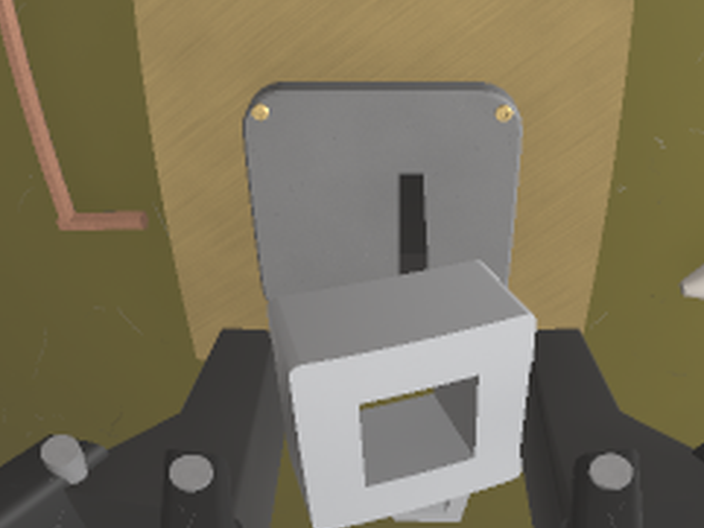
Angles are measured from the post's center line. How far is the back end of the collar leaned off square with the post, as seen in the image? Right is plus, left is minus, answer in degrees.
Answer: 19°

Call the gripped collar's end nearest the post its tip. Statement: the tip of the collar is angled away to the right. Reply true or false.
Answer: false

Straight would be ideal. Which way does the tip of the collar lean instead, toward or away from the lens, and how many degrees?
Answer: Away from the lens, 8°

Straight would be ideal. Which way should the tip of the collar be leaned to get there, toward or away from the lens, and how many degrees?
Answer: Toward the lens, 8°

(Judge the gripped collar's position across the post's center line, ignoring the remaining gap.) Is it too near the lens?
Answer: Yes

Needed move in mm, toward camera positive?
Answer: -19.9 mm

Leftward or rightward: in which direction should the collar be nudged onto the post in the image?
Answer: Rightward
